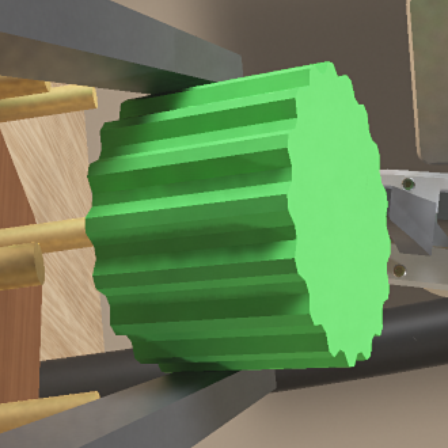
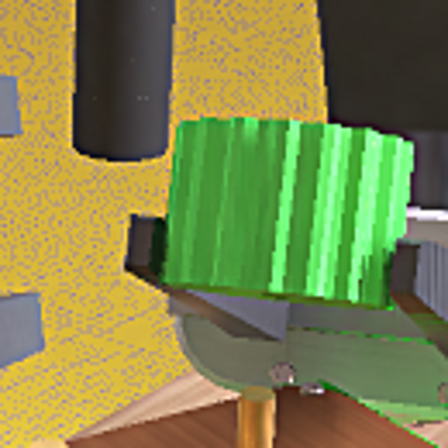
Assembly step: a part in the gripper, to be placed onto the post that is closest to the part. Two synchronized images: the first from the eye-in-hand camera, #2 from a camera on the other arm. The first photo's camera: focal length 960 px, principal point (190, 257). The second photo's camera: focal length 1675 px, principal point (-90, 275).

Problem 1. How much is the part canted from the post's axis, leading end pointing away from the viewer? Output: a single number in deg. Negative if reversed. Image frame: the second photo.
-25
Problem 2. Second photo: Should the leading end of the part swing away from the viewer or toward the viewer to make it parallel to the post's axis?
away
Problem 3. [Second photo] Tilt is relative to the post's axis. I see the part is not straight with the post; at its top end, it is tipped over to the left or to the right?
It is tipped to the right.
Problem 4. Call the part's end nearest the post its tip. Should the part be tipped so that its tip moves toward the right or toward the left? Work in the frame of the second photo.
Its tip should move toward the right.
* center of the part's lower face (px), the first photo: (163, 233)
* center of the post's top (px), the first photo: (39, 263)
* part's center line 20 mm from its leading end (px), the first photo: (319, 216)
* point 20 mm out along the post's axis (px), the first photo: (201, 240)
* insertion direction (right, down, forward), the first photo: [-0.99, 0.14, 0.06]
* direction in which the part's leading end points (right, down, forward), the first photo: [-0.88, 0.08, 0.47]
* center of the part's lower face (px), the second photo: (275, 296)
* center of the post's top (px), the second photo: (257, 393)
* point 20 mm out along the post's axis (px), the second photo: (266, 267)
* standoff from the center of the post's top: 15.6 mm
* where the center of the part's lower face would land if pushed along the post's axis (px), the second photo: (268, 394)
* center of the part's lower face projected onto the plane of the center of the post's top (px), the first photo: (37, 251)
